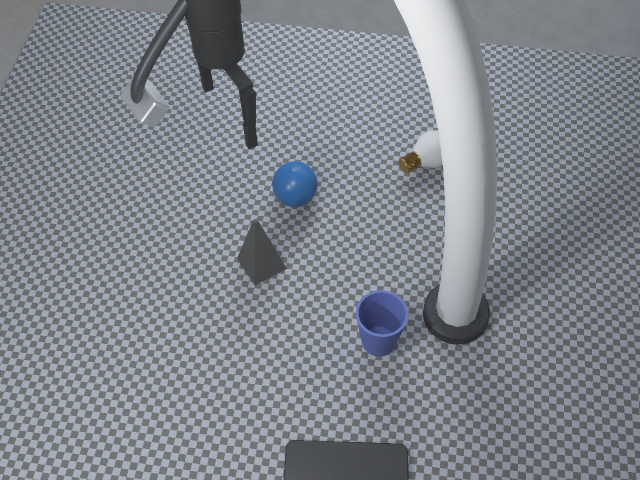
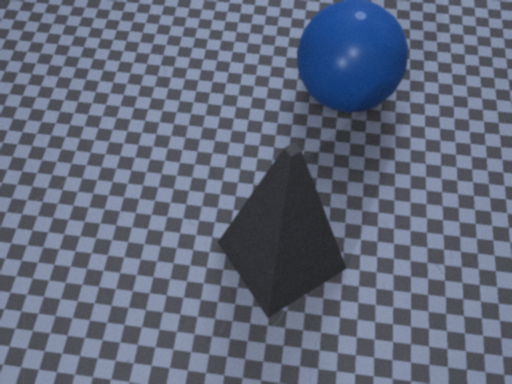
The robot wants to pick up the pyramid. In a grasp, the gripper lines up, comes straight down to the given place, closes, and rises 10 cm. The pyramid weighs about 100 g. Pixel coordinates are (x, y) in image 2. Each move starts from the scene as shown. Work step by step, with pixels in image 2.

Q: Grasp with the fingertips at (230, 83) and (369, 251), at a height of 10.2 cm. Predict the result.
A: Way in: clear.
The fingers overlap it by 0.8 cm from their tips.
Width at the pads: 0.7 cm
Once gripped, the pads press on it about 10° from head-on.
Weight: about 100 g
Center of mass: (283, 232), 0.0 cm horizontally from the middle of where it's gripped
The pads can hold that.
Answer: It's held firmly, and lifts cleanly.

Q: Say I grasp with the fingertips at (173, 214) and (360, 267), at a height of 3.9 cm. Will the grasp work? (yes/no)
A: Way in: clear.
The fingers overlap it by 6.2 cm from their tips.
They meet a corner or a slope.
That's too steep for friction to hold.
Answer: no

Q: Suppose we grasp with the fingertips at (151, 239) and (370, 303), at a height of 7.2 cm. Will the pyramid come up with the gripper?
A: Way in: clear.
Between the pads: nothing. They close 2.0 cm to the side of it.
Answer: No.
